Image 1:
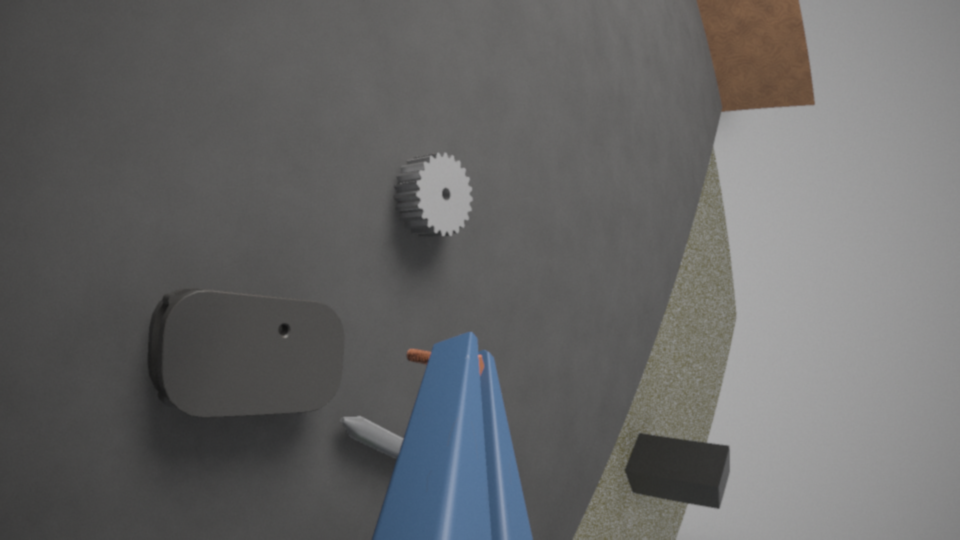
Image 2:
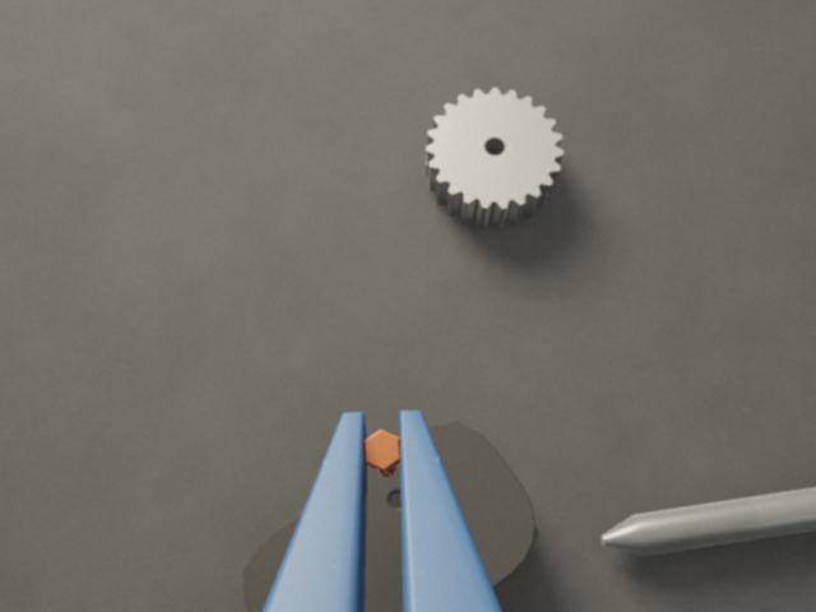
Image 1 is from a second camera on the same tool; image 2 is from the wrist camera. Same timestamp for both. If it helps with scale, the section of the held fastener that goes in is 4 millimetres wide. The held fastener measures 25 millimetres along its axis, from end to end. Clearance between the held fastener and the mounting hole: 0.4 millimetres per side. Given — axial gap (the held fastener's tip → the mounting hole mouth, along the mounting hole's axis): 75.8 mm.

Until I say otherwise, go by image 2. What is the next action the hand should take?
It's lined up and straight, so slide it straight in.
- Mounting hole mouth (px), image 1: x=284, y=330
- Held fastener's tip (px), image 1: x=410, y=355
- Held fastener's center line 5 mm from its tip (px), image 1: x=422, y=357
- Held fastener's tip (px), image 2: x=387, y=467
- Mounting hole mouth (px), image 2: x=397, y=499
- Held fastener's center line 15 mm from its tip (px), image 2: x=384, y=458
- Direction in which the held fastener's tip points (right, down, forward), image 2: [0.01, 0.32, 0.95]
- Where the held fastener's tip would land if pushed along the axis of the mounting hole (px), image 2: x=397, y=498
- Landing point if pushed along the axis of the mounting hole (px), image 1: x=284, y=329
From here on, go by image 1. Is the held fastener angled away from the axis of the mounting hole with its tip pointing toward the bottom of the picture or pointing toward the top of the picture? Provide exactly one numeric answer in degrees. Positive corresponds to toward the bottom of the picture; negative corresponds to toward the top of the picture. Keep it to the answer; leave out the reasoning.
0
